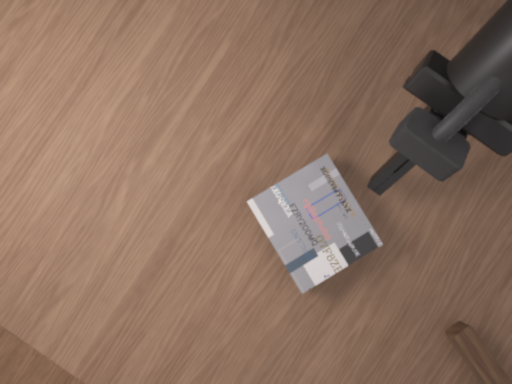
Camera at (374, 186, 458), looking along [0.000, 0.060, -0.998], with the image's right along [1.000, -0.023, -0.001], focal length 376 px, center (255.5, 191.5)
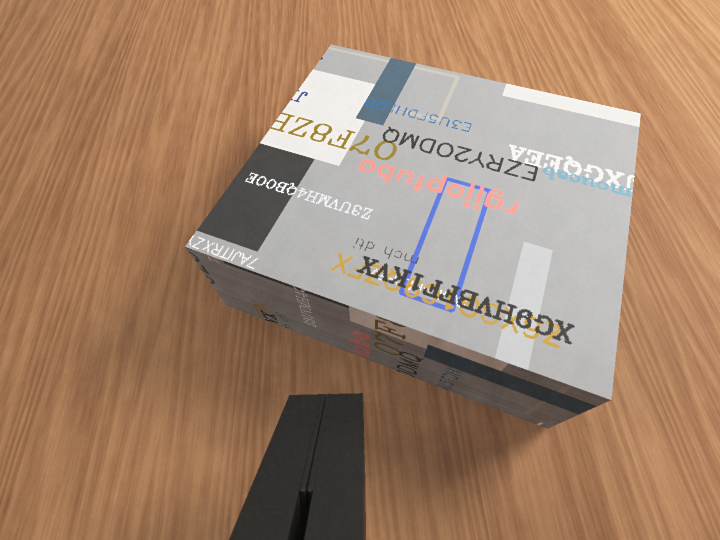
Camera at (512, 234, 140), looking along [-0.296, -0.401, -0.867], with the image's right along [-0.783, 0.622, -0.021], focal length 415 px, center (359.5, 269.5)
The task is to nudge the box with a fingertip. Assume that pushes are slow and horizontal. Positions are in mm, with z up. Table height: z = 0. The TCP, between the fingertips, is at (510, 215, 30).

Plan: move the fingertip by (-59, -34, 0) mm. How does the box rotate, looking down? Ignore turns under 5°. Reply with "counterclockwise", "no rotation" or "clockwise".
no rotation

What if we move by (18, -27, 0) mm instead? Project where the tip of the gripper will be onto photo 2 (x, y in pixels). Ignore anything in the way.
(211, 394)

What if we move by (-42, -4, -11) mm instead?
(434, 337)
